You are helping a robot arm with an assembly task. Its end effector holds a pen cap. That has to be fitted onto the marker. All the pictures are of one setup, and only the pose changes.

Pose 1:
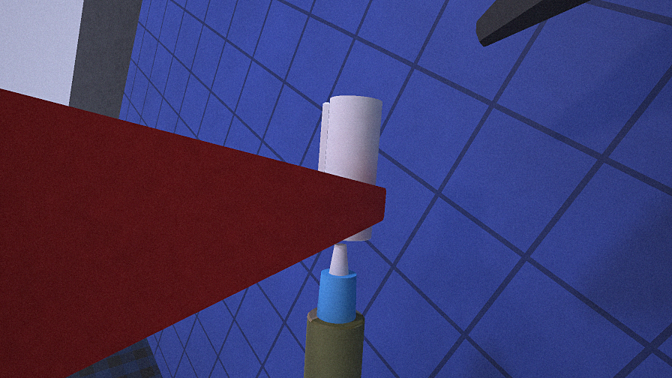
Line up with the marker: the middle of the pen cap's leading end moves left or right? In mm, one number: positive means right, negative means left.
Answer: -1.5
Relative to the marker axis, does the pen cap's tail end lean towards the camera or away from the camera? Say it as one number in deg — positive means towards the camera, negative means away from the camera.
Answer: 1
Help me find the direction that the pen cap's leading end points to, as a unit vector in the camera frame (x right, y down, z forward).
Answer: [-0.08, 0.99, 0.07]

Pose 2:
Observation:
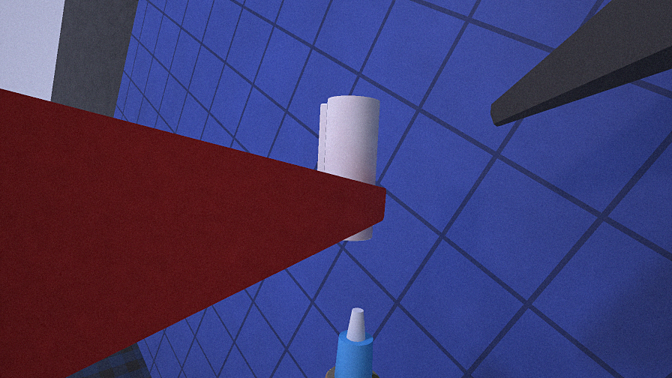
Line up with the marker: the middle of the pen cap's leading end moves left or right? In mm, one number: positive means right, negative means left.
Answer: 5.6
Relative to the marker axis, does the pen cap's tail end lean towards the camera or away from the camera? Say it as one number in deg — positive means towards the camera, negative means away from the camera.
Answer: 0
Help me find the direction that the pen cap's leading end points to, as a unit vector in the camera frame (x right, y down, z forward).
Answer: [-0.05, 1.00, 0.06]

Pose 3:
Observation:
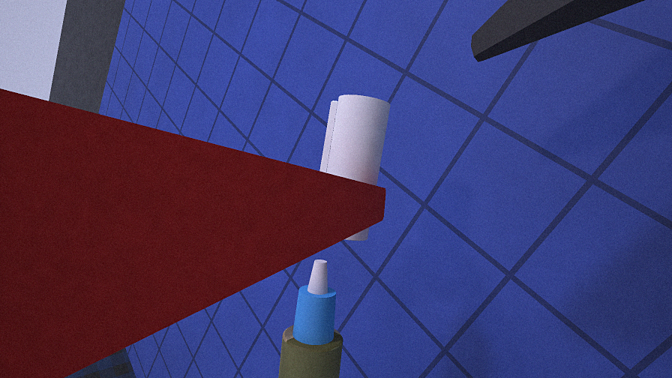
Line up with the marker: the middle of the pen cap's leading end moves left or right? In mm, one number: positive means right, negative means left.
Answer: -6.1
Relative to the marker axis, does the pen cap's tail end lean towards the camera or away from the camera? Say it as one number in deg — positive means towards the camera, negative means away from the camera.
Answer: -1
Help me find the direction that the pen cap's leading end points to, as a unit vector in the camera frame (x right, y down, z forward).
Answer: [-0.16, 0.99, 0.05]

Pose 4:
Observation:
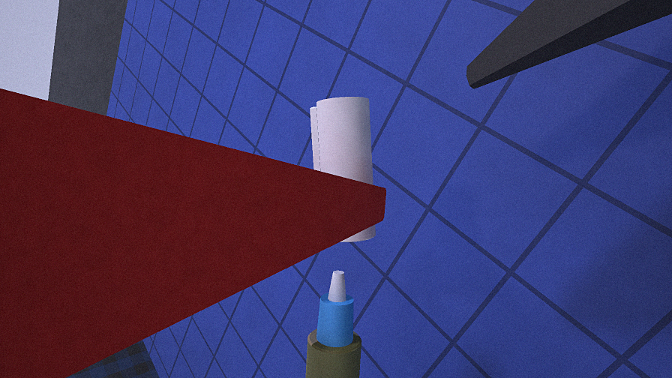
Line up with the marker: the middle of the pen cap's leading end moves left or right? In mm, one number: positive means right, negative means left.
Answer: -3.3
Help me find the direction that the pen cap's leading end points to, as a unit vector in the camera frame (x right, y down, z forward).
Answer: [0.06, 0.99, 0.08]

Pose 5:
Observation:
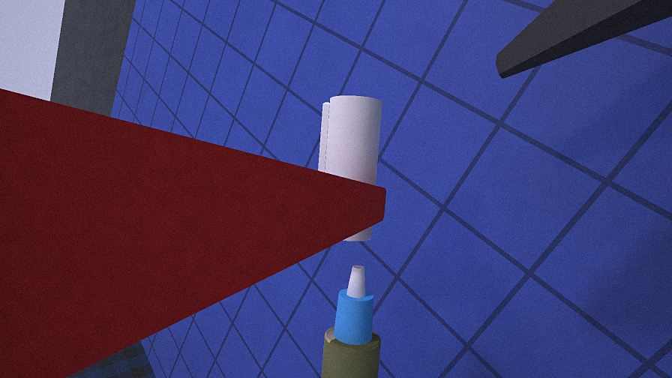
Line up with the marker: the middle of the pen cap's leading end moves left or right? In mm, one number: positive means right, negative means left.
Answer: 5.2
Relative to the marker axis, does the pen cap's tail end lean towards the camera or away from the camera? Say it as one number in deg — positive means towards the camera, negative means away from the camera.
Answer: 0
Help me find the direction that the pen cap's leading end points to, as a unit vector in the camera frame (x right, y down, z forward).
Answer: [-0.08, 0.99, 0.07]

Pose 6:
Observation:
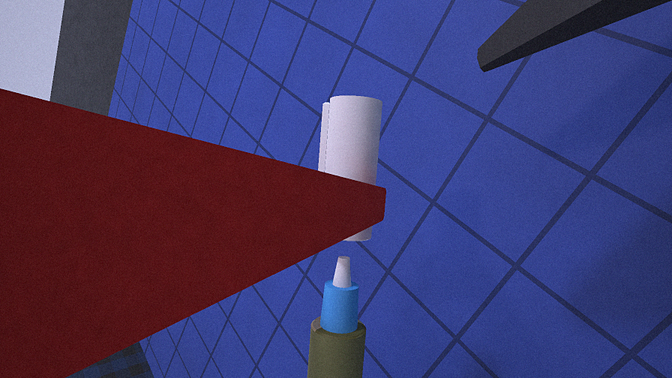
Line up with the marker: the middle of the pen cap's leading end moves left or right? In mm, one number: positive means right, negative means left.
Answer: 0.0
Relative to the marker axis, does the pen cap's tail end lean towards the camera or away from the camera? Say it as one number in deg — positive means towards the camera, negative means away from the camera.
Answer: 0
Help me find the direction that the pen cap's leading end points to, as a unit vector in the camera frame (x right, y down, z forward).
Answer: [-0.08, 0.99, 0.07]

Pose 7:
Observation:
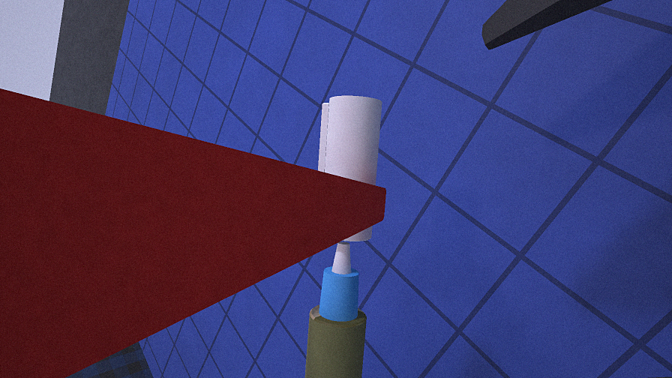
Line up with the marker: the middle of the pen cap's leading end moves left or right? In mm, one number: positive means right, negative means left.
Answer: -0.6
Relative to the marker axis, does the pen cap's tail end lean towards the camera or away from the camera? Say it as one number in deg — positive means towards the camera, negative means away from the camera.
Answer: 0
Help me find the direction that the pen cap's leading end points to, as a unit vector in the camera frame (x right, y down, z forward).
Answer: [-0.07, 0.99, 0.07]

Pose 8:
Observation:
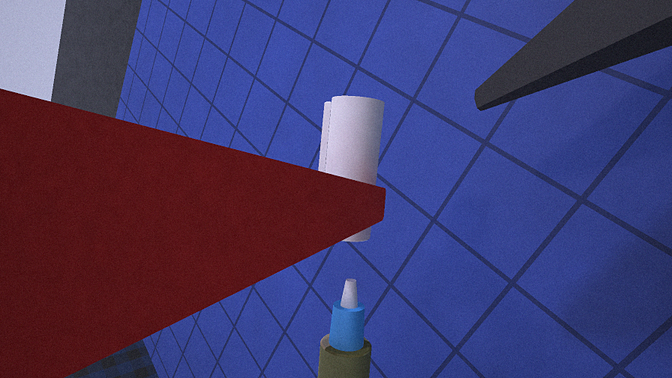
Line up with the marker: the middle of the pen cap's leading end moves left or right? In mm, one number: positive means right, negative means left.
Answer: 3.6
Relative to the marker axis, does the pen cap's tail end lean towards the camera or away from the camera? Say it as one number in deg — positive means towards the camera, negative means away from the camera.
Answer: 2
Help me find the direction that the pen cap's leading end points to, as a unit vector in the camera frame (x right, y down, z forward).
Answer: [-0.10, 0.99, 0.10]
